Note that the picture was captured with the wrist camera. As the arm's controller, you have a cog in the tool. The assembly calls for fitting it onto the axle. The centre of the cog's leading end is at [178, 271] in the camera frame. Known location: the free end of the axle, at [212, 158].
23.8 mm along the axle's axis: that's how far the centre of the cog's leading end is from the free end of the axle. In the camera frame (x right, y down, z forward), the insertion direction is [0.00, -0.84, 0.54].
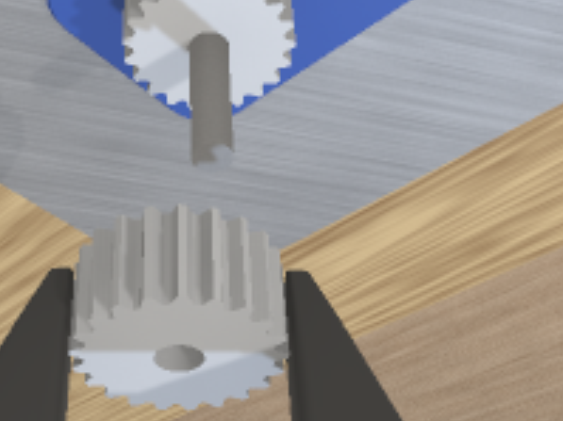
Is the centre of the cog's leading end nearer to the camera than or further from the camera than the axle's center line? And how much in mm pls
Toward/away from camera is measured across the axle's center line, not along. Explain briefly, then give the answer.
Leading end at [178, 271], axle at [212, 158]
Gap along the axis ≈ 23.8 mm
Pushed straight on, it lands at [178, 157]
Its miss has a component of 1.3 px nearer to the camera
Scale that way ≈ 4.0 px/mm
Offset = 1.3 / 4.0 = 0.3 mm
So: 0.3 mm nearer
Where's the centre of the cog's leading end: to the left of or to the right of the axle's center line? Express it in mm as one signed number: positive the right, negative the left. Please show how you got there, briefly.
Leading end at [178, 271], axle at [212, 158]
Gap along the axis ≈ 23.8 mm
Pushed straight on, it lands at [178, 157]
Its miss has a component of 34.5 px to the left
Scale that way ≈ 5.88 px/mm
Offset = 34.5 / 5.88 = 5.9 mm
So: -5.9
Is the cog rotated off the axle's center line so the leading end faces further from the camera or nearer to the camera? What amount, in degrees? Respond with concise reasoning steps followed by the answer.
Leading end at [178, 271]
10 mm back along its center line: [179, 325]
If it were straight, that would be at [179, 326]
The difference has a component of 0.9 px nearer to the camera
At about 3.52 px/mm, that's 0.9 / 3.52 = 0.3 mm
Its back end leans asin(0.3 / 10) = 2° that way, so its leading end points further from the camera
So: 2° further
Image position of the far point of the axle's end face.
[212, 172]
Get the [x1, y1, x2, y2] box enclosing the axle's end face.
[191, 143, 233, 172]
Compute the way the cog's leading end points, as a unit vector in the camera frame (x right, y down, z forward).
[0.00, -0.83, 0.56]
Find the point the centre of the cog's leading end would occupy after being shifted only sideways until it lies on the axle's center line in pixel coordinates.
[216, 272]
